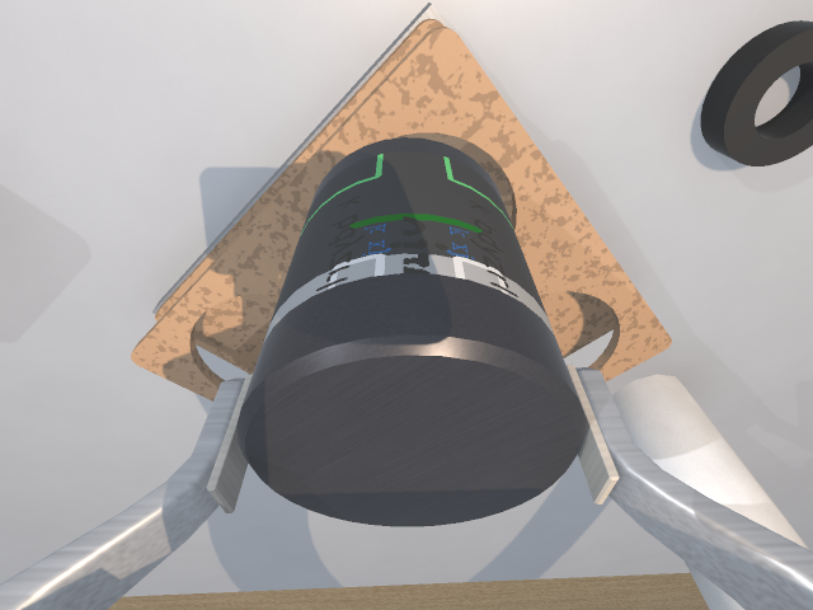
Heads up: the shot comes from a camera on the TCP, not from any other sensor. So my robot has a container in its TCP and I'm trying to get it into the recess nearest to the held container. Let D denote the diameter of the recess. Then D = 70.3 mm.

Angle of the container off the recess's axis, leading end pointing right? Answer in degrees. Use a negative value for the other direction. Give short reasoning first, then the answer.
Leading end at (407, 233)
50 mm back along its center line: (409, 341)
If it were straight, that would be at (422, 333)
The difference has a component of 14.8 px left
At about 4.11 px/mm, that's 14.8 / 4.11 = 3.6 mm
Its tail end leans asin(3.6 / 50) = 4° that way, so its leading end points right
So: 4

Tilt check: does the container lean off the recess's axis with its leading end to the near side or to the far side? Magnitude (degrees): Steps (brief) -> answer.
If it were straight, the container would be seen about 29° from end-on
It's seen about 32° from end-on
Its tail end leans 32 - 29 = 3° to the far side, so its leading end points to the near side
So: Near side, 3°

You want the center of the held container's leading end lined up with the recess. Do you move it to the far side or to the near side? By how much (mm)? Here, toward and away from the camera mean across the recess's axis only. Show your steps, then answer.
Leading end at (407, 233), recess at (422, 231)
Gap along the axis ≈ 12.8 mm
Pushed straight in, it lands at (404, 215)
Its miss has a component of 18.4 px to the near side
Scale that way ≈ 2.47 px/mm
Offset = 18.4 / 2.47 = 7.4 mm
So: Far side, 7.4 mm

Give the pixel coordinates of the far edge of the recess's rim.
(434, 303)

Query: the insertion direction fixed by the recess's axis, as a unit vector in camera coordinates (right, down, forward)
[-0.07, -0.62, 0.78]

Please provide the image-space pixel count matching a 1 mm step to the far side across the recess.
2.4

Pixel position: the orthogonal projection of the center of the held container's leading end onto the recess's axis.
(426, 249)
